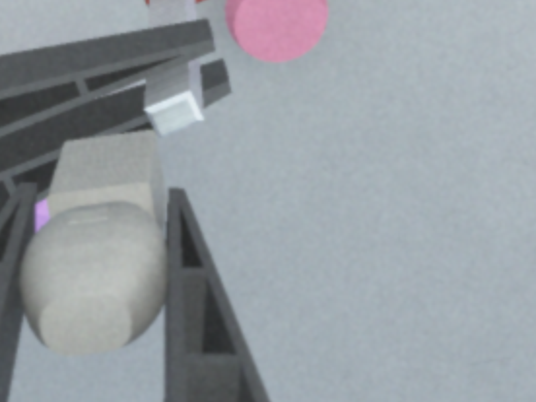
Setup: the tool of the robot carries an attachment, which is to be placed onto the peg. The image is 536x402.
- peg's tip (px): [174, 117]
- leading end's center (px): [115, 171]
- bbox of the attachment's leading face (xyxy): [62, 128, 167, 213]
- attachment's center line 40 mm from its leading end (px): [89, 308]
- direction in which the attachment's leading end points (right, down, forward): [0.01, -0.23, 0.97]
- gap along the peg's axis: 10 mm
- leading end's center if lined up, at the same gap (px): [174, 144]
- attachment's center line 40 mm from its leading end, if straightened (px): [101, 322]
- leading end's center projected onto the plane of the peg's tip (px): [118, 142]
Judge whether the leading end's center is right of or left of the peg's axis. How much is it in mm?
left, 10 mm
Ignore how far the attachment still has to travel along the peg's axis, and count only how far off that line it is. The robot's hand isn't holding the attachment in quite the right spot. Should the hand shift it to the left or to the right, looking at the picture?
It should shift it to the right.
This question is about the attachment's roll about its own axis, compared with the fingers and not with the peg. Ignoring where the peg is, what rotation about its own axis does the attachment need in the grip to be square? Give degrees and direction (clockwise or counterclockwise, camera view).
12° clockwise
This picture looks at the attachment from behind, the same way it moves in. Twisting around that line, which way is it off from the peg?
Clockwise.
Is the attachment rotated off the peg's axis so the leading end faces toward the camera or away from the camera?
away
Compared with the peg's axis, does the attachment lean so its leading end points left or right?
right
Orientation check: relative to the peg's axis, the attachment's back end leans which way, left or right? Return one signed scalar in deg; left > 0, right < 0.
2
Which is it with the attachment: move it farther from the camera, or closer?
Move it closer to the camera, 5 mm.
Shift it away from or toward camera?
Toward
